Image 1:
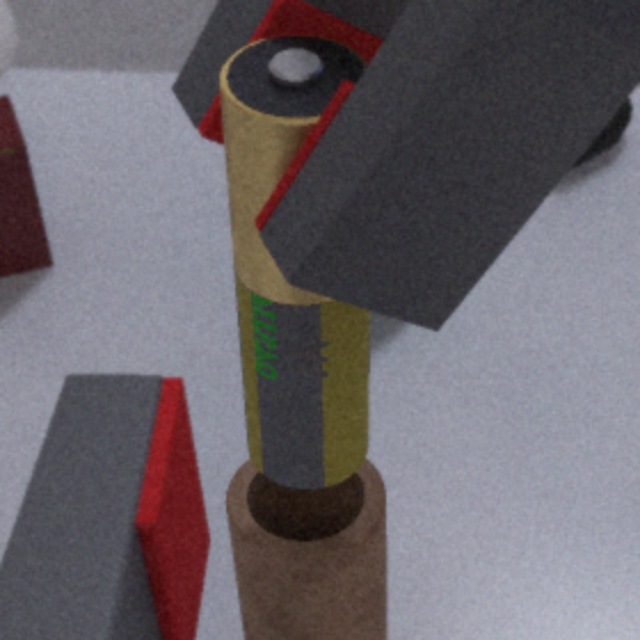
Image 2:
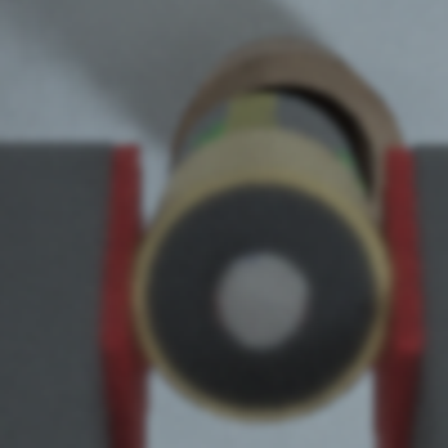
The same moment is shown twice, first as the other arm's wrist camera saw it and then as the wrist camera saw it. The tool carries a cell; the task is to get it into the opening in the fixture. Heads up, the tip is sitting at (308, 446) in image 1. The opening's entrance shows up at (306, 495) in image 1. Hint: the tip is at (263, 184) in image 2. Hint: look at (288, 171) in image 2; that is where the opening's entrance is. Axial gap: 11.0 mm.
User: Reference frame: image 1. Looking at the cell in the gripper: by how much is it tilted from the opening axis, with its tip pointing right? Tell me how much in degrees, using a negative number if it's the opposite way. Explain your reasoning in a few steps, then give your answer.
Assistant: Tip at (308, 446)
50 mm back along its center line: (296, 74)
If it were straight, that would be at (283, 77)
The difference has a component of 13.3 px right
At about 10.82 px/mm, that's 13.3 / 10.82 = 1.2 mm
Its back end leans asin(1.2 / 50) = 1° that way, so its tip points left
=> -1

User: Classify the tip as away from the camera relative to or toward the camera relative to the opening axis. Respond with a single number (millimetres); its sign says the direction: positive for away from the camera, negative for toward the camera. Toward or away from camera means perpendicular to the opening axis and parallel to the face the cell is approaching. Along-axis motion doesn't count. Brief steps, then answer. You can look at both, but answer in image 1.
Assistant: Tip at (308, 446), opening at (306, 495)
Gap along the axis ≈ 11.0 mm
Pushed straight in, it lands at (312, 506)
Its miss has a component of 11.7 px toward the camera
Scale that way ≈ 6.09 px/mm
Offset = 11.7 / 6.09 = 1.9 mm
=> -1.9

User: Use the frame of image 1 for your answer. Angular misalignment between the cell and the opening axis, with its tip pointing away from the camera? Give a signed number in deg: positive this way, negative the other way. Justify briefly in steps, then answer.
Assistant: Tip at (308, 446)
50 mm back along its center line: (296, 74)
If it were straight, that would be at (283, 77)
The difference has a component of 1.9 px away from the camera
At about 6.32 px/mm, that's 1.9 / 6.32 = 0.3 mm
Its back end leans asin(0.3 / 50) = 0° that way
=> 0
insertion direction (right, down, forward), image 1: [-0.01, 0.62, 0.79]
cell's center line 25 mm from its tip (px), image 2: (262, 231)
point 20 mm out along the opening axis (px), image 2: (291, 196)
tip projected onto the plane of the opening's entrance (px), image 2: (263, 171)

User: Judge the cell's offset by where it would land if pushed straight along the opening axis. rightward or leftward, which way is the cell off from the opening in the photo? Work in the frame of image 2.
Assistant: leftward

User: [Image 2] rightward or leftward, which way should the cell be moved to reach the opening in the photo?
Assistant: rightward

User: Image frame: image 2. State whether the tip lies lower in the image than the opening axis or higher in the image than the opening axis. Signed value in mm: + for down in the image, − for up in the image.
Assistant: +0.1

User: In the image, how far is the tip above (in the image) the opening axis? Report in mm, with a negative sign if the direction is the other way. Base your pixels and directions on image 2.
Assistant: -0.1
